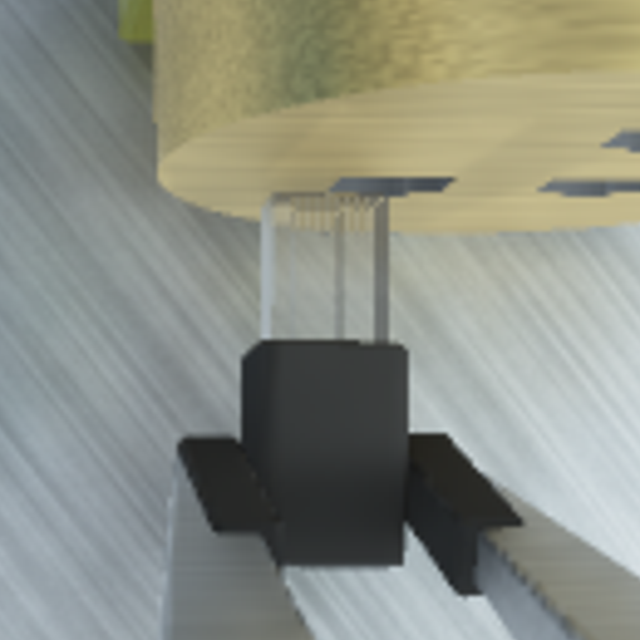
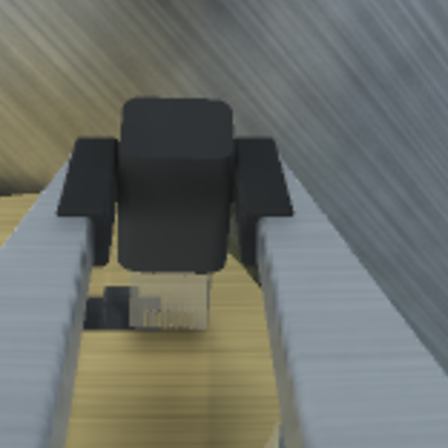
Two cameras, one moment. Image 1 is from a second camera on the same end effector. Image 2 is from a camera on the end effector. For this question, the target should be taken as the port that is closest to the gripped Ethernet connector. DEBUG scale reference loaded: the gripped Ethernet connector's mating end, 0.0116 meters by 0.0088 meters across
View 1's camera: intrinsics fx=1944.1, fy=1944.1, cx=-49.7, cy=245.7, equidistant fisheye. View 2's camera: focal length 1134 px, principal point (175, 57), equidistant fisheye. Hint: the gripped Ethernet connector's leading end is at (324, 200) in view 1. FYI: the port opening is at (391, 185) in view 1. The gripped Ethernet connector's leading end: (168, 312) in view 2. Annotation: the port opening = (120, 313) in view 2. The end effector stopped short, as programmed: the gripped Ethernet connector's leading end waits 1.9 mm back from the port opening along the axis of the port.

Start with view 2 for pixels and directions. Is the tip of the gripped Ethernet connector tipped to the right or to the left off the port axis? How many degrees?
Left, 2°
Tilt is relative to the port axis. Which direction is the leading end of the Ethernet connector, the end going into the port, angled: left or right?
left
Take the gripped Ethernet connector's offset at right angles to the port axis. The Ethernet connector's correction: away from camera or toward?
Away from the camera.
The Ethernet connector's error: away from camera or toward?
Toward the camera.
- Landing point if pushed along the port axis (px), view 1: (323, 181)
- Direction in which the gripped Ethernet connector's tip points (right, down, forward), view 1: [0.04, -0.98, 0.20]
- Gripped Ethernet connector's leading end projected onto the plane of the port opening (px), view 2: (168, 321)
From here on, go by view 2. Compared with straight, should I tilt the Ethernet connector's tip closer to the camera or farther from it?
Closer to the camera.
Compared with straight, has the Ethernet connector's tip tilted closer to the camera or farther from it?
Farther from the camera.
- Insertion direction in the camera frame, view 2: [0.00, 0.83, 0.56]
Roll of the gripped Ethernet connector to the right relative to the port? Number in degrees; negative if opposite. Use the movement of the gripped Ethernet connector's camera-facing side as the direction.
-1
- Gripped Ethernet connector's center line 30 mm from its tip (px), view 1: (322, 501)
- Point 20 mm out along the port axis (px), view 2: (116, 216)
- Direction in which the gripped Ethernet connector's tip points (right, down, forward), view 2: [-0.04, 0.81, 0.58]
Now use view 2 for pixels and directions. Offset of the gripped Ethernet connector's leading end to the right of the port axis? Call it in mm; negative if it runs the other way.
7.3
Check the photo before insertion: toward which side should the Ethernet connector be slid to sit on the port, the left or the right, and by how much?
The left, 7.3 mm
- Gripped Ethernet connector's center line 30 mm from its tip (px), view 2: (175, 163)
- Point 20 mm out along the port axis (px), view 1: (397, 382)
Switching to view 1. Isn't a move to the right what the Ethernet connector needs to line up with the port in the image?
Yes
